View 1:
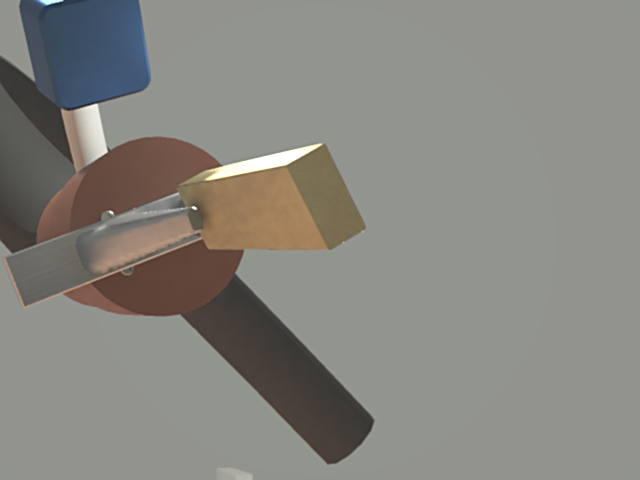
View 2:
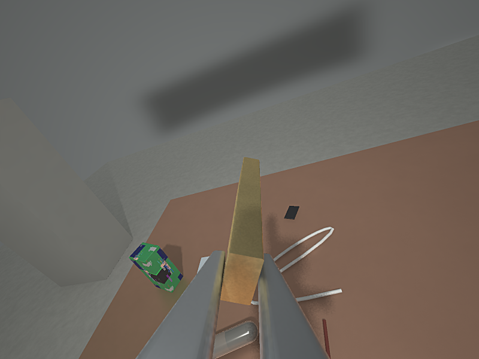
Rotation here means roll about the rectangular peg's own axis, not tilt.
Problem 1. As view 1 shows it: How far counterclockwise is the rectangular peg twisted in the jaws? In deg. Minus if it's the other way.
+8.1
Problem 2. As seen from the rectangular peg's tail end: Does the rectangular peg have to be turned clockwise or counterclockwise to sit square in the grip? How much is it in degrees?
8.1° counterclockwise
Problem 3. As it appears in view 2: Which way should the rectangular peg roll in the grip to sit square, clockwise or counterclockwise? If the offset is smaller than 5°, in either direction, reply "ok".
Counterclockwise
